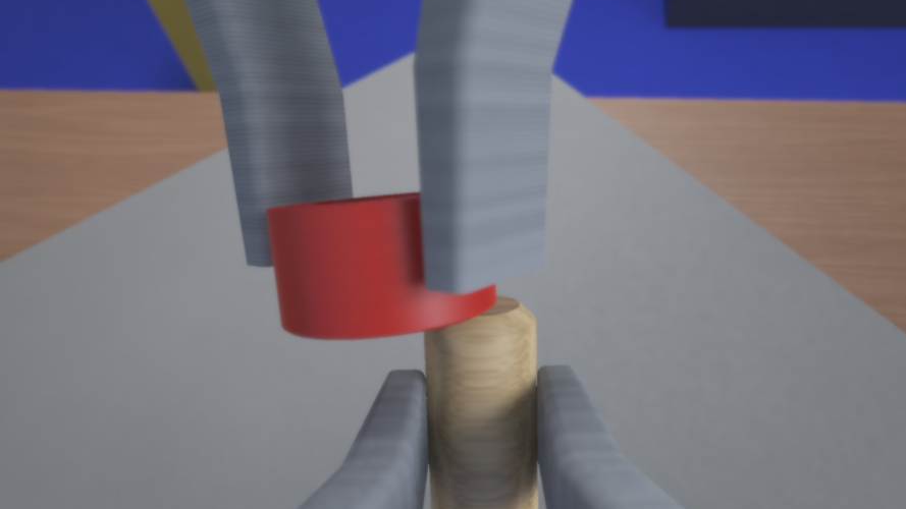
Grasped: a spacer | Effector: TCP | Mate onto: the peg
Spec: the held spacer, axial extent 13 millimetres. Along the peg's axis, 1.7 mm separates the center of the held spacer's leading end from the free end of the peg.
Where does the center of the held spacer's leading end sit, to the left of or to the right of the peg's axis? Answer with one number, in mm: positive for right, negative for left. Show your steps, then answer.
Leading end at [392, 310], peg at [479, 304]
Gap along the axis ≈ 1.7 mm
Pushed straight on, it lands at [392, 325]
Its miss has a component of 87.0 px left
Scale that way ≈ 8.49 px/mm
Offset = 87.0 / 8.49 = 10.2 mm
Answer: -10.2

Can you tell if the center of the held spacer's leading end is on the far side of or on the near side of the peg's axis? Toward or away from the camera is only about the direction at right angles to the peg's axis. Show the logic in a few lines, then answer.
Leading end at [392, 310], peg at [479, 304]
Gap along the axis ≈ 1.7 mm
Pushed straight on, it lands at [392, 325]
Its miss has a component of 17.0 px to the near side
Scale that way ≈ 2.35 px/mm
Offset = 17.0 / 2.35 = 7.2 mm
Answer: near side

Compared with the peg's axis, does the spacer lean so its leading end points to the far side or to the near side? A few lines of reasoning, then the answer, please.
If it were straight, the spacer would be seen about 75° from end-on
It's seen about 78° from end-on
Its tail end leans 78 - 75 = 3° to the far side, so its leading end points to the near side
Answer: near side

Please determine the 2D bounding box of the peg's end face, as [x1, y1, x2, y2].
[438, 294, 519, 316]

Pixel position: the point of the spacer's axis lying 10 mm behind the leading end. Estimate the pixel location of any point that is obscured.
[382, 221]

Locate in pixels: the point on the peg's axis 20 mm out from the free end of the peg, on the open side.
[475, 142]
